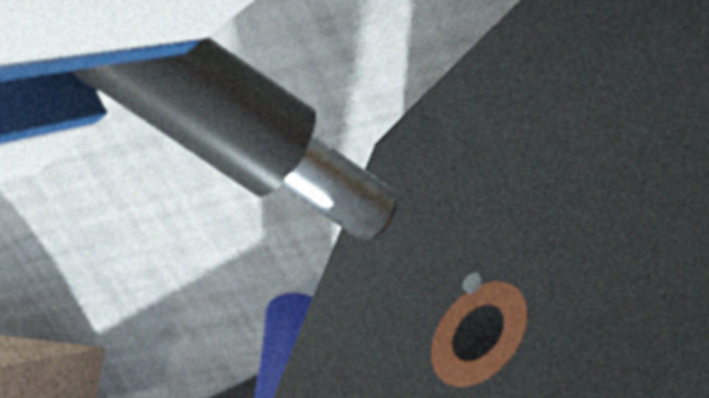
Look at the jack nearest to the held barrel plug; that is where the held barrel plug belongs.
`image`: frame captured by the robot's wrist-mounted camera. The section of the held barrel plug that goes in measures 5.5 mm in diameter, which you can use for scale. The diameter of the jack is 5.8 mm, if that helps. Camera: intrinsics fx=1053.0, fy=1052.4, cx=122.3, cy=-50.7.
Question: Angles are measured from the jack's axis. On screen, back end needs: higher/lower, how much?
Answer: Higher, 7°
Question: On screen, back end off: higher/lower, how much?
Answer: Lower, 7°
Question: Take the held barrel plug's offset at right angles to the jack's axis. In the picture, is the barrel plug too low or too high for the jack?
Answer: It's too high in the picture.
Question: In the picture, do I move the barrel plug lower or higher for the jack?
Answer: Move it lower in the picture.
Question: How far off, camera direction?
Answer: 3.0 mm too far from the camera.
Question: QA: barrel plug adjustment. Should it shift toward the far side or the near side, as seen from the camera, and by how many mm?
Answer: Near side, 3.0 mm
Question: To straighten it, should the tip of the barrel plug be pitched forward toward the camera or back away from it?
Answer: The tip should be pitched back away from the camera.
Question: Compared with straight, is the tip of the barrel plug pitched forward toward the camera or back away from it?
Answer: The tip is pitched forward toward the camera.
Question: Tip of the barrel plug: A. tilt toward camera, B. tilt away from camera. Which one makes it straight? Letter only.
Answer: B
